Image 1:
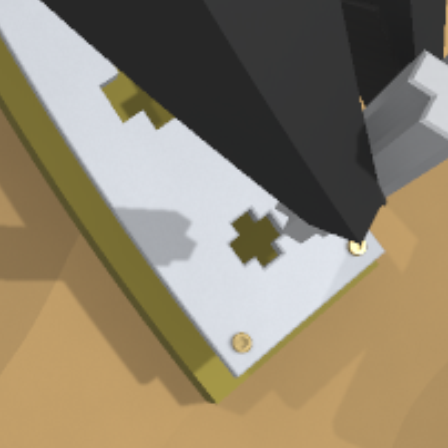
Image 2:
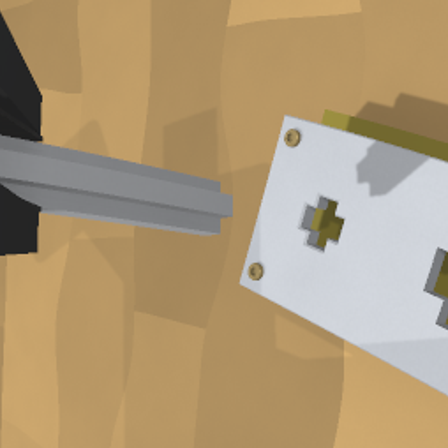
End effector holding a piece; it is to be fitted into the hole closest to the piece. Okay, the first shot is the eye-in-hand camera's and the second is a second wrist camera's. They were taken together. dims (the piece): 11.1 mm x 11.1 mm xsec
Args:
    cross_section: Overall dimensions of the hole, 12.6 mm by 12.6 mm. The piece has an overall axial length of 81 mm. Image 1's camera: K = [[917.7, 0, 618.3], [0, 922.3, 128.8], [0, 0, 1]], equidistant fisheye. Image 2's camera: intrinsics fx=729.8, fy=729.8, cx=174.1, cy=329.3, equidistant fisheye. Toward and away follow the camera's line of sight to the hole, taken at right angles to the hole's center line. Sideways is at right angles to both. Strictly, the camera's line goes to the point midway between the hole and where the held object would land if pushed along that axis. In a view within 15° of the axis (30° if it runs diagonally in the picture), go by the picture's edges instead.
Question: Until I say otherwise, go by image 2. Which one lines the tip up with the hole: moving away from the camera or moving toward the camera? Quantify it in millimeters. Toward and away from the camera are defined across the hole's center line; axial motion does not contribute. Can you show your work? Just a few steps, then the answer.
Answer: Image 2: tip at (214, 209), hole at (320, 223)
Image 1: tip at (303, 213), hole at (257, 238)
Let g be the gap along the axis, d the offset away from image 2's camera, and s the offset downward in image 2
s ≈ 0.0 mm
In image 2 it looks 22.6 mm out along the axis: 0.62 g + 0.78 d = 22.6
In image 1 it looks 0.1 mm across the axis (down is positive): 0.94 d - 0.35 s = 0.1
Solving: g = 36.3 mm, d = 0.1 mm
Answer: toward, 0.1 mm
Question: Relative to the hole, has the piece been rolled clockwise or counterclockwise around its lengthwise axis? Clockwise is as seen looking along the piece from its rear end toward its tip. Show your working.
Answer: Across its tip, its midline runs from (214, 185) to (214, 233)
Matched to the hole, that would run from (221, 186) to (207, 231)
So it's rolled about 23° counterclockwise
Answer: counterclockwise
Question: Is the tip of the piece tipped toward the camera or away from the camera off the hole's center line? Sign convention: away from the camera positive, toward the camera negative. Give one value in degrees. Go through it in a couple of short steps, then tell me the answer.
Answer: If it were straight, the piece would be seen about 47° from end-on
It's seen about 43° from end-on
Its rear end leans 47 - 43 = 4° toward the camera, so its tip points away from the camera
Answer: 4
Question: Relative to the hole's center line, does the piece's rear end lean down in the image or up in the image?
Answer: up
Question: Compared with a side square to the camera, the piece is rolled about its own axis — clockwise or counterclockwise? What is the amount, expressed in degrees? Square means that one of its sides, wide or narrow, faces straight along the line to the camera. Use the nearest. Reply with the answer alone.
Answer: counterclockwise, 15°
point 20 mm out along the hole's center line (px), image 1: (280, 225)
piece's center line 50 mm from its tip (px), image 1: (377, 153)
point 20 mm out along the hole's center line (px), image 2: (266, 215)
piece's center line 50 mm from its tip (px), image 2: (12, 173)
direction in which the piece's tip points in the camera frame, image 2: [0.71, 0.01, 0.71]
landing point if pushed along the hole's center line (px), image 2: (320, 223)
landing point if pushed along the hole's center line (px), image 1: (257, 238)
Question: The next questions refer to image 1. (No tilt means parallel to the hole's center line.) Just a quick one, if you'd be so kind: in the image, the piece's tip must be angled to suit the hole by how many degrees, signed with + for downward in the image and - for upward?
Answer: -3°
